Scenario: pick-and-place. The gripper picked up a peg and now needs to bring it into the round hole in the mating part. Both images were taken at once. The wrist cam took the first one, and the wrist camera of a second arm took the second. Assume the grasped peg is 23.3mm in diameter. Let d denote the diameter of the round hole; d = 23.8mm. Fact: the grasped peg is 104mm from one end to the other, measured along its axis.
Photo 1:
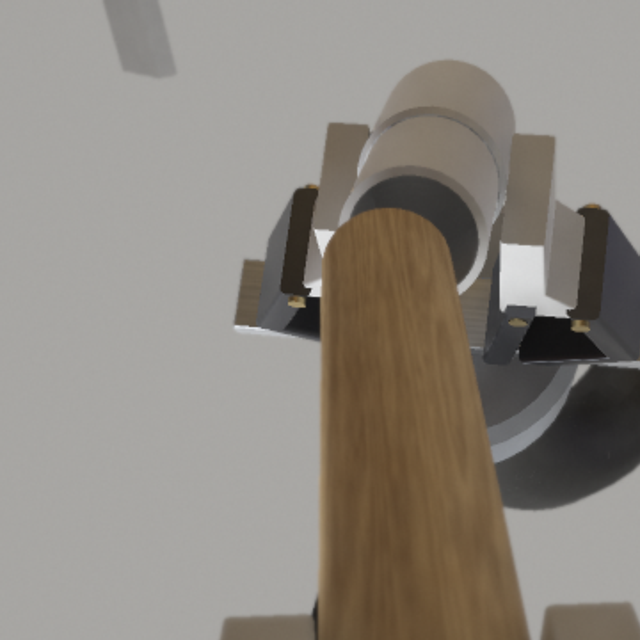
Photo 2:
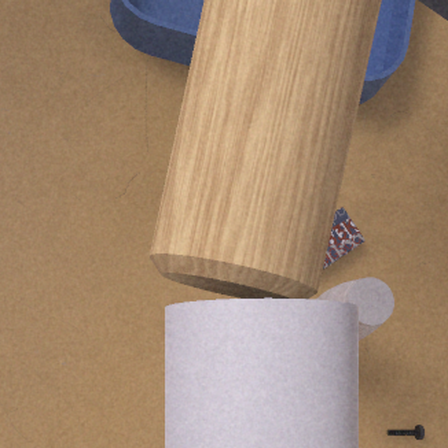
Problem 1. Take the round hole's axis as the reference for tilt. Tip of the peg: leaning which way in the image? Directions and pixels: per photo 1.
Left

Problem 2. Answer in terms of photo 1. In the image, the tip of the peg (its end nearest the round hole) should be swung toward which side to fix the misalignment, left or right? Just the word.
right

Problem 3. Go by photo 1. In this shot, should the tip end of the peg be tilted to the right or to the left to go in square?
It should be tilted to the right.

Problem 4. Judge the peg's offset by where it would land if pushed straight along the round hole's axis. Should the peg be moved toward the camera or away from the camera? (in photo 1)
toward the camera

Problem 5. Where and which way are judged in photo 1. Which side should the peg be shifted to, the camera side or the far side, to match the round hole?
The camera side, 5 mm.

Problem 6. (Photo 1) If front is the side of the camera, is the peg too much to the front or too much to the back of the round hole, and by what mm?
Too much to the back, 5 mm.

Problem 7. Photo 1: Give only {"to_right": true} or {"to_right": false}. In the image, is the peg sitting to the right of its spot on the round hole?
{"to_right": false}

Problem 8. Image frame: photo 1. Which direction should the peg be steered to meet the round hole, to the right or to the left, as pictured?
It should be steered to the right.

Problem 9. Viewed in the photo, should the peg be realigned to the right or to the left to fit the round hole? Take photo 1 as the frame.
Right
